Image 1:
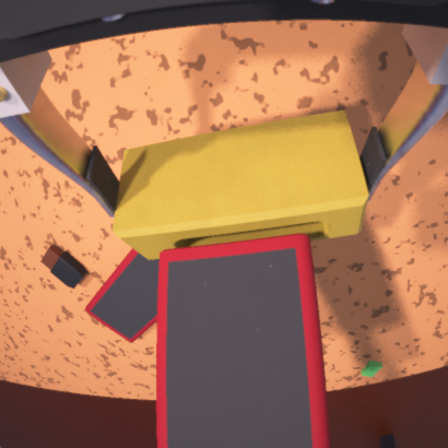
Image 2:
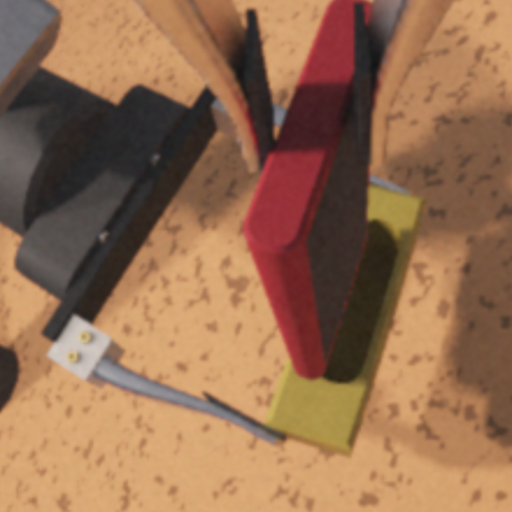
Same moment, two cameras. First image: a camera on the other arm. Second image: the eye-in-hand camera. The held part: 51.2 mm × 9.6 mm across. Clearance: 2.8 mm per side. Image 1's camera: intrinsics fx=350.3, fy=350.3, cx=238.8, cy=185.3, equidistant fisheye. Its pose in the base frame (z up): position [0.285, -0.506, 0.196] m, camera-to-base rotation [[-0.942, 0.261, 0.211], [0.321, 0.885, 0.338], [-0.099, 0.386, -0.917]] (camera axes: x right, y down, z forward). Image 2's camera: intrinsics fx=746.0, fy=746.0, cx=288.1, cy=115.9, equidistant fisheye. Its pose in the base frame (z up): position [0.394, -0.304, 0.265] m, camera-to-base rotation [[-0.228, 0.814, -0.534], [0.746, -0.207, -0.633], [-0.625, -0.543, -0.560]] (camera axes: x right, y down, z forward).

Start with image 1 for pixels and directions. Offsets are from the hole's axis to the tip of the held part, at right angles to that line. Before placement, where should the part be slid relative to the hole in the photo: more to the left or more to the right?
It should be slid more to the right.

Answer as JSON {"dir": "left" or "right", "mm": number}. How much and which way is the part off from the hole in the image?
{"dir": "left", "mm": 6.5}

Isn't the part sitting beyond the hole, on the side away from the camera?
No

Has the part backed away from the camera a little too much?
No

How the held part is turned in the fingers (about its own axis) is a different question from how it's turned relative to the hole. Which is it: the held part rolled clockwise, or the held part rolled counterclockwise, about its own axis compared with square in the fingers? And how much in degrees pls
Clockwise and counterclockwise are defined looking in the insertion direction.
Clockwise, 20°
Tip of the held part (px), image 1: [232, 246]
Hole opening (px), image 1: [251, 239]
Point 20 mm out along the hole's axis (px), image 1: [254, 293]
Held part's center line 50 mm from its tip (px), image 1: [238, 400]
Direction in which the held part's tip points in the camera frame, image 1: [-0.04, -0.85, 0.52]
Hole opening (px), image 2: [359, 299]
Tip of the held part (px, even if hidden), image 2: [331, 302]
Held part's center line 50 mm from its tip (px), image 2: [326, 249]
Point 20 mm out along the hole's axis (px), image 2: [360, 280]
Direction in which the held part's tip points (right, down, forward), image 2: [0.07, 0.50, 0.87]
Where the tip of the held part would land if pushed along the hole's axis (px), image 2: [331, 306]
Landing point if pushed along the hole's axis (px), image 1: [232, 232]
